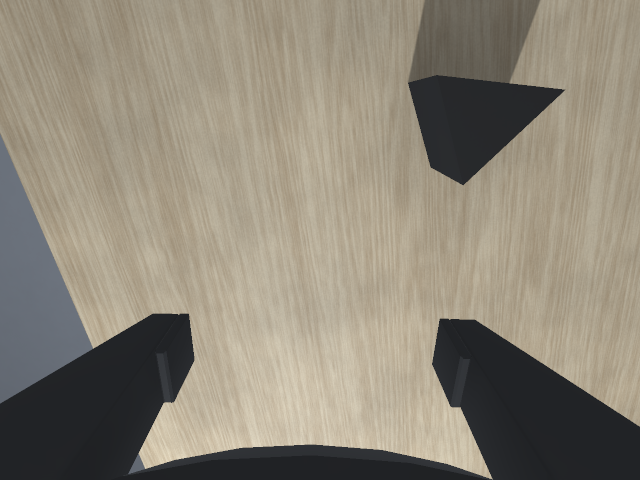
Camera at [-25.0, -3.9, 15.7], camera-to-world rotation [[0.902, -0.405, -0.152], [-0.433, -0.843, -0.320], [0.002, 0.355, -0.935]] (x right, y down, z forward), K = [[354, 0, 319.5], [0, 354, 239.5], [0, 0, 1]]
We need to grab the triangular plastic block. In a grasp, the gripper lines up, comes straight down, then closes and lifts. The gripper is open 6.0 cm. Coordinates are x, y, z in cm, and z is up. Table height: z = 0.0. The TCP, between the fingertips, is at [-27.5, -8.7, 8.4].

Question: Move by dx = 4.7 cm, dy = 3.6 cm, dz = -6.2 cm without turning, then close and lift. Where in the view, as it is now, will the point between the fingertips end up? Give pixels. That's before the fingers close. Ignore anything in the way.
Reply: [389, 109]

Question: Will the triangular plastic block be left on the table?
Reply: Yes.
